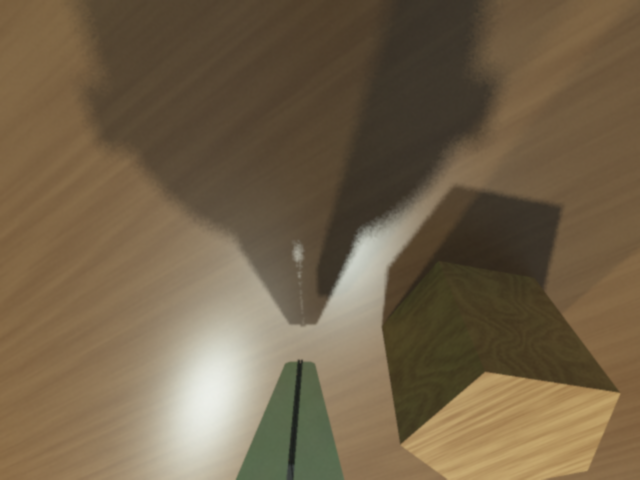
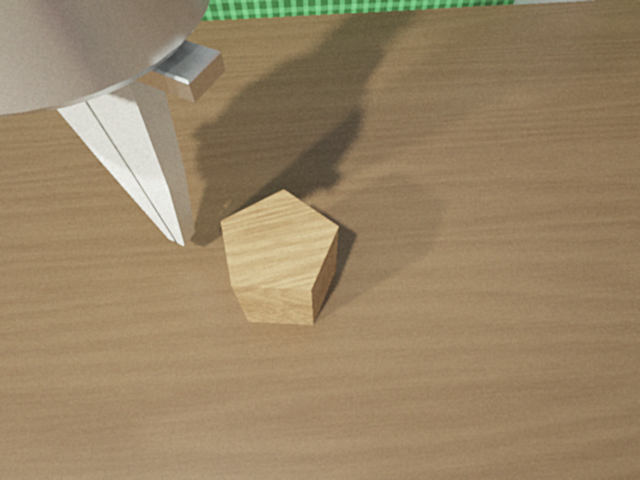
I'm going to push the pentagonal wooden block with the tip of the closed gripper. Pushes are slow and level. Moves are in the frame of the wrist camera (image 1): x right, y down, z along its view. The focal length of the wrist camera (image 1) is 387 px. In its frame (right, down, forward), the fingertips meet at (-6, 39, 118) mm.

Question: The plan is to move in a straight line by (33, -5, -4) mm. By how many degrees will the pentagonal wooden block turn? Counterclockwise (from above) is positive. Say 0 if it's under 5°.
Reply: 0

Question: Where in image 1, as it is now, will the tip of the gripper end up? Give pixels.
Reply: (412, 355)

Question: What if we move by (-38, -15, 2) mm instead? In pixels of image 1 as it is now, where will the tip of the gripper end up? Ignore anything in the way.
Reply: (179, 320)

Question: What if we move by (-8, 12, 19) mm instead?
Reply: (280, 386)
